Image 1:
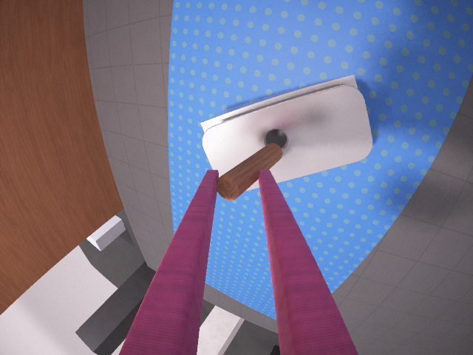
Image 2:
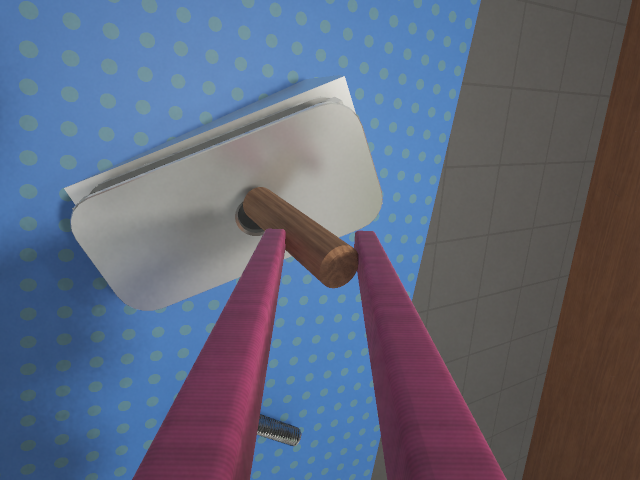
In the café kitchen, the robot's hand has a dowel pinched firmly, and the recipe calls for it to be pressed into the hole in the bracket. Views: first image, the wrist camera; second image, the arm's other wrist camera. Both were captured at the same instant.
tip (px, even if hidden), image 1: (274, 151)

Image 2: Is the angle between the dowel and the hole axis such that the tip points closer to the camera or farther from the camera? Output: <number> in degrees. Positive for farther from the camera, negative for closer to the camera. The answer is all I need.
-1

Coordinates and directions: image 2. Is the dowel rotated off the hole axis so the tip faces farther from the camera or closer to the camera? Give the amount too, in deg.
closer, 1°
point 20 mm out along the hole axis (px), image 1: (275, 151)
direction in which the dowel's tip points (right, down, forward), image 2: [-0.50, -0.37, 0.78]
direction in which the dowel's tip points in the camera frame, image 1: [0.50, -0.38, 0.78]
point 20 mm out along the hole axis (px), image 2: (258, 240)
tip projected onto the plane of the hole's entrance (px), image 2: (257, 199)
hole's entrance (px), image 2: (256, 217)
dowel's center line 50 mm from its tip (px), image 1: (229, 186)

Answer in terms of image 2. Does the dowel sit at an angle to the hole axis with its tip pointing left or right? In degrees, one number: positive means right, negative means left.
-20

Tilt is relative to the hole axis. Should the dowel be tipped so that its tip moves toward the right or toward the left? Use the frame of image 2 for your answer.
Its tip should move toward the right.
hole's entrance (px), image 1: (276, 140)
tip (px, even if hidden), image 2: (257, 202)
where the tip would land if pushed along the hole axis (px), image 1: (274, 150)
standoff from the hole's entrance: 2.7 mm
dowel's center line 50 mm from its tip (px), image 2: (334, 263)

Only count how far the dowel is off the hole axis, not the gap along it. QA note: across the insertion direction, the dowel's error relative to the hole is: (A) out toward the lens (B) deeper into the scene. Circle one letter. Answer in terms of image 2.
A

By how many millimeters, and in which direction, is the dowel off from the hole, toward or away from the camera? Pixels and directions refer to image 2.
6.5 mm toward the camera

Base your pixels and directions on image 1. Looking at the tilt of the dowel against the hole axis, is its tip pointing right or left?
right

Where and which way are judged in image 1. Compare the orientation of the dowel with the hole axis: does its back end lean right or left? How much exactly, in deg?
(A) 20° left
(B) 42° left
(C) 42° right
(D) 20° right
A

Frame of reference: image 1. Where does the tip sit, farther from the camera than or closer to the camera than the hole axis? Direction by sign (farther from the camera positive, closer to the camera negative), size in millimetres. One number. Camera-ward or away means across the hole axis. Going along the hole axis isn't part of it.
6.5
